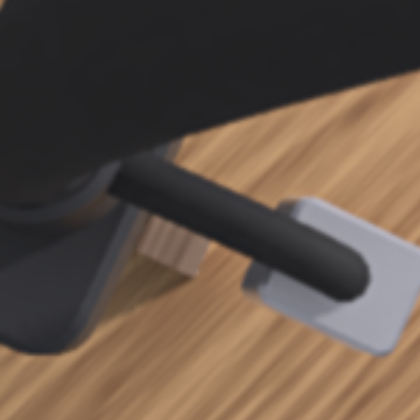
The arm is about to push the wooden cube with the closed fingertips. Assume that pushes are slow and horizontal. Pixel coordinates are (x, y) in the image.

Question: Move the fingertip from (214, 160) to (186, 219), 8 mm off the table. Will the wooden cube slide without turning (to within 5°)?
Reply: Yes
